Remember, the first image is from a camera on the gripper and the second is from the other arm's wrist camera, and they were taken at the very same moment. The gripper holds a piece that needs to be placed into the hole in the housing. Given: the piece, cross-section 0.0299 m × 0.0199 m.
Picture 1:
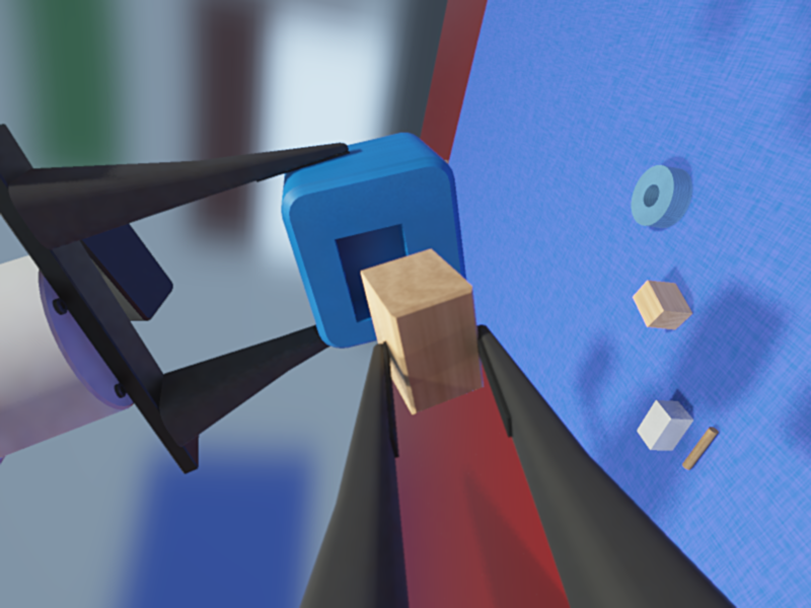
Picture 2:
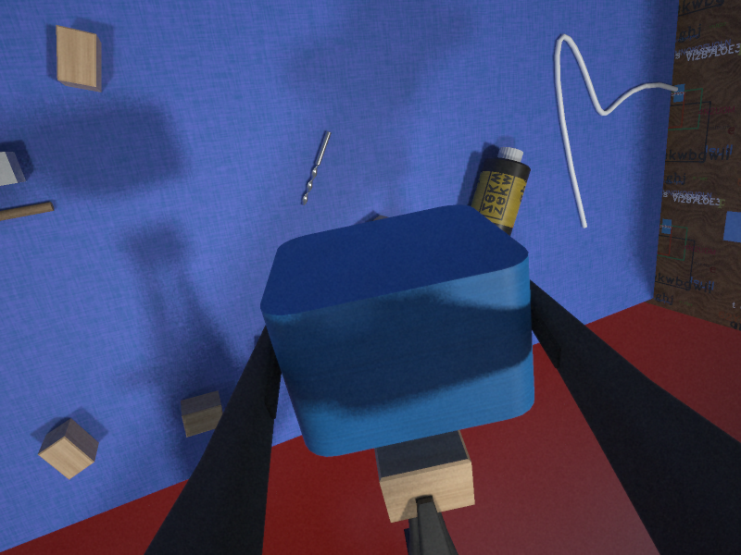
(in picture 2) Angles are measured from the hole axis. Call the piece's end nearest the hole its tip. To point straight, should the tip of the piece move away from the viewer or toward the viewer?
away
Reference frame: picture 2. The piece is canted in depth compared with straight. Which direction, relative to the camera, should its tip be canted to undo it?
Away from the camera
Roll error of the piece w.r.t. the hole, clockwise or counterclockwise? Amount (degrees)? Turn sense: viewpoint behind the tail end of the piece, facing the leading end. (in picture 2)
0.0°
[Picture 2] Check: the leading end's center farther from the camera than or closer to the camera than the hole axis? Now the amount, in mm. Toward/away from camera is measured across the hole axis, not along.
farther, 4.2 mm
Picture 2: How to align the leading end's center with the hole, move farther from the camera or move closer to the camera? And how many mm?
closer, 4.2 mm
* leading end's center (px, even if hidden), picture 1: [405, 306]
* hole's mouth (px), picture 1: [378, 275]
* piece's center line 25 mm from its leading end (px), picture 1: [440, 353]
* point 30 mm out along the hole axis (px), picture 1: [393, 322]
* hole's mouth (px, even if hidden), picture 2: [396, 385]
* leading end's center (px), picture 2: [418, 444]
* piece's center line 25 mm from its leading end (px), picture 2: [426, 486]
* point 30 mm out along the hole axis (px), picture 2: [411, 458]
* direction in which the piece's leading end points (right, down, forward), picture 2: [-0.18, -0.82, -0.54]
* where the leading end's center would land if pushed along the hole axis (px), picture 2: [405, 375]
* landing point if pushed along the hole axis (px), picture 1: [388, 263]
